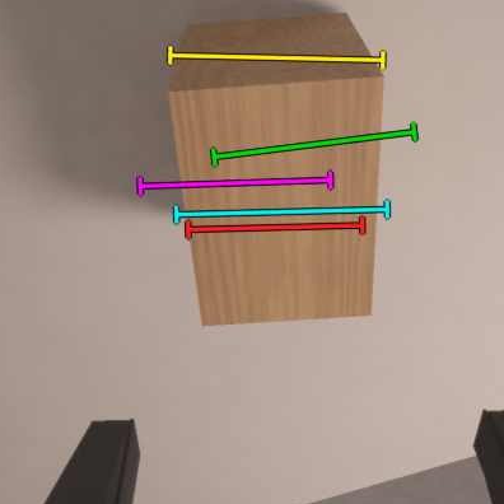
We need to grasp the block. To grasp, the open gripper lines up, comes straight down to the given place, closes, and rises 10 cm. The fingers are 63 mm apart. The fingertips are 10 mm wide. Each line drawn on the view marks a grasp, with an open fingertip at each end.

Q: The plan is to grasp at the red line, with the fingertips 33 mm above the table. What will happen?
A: It's held firmly, and lifts cleanly.
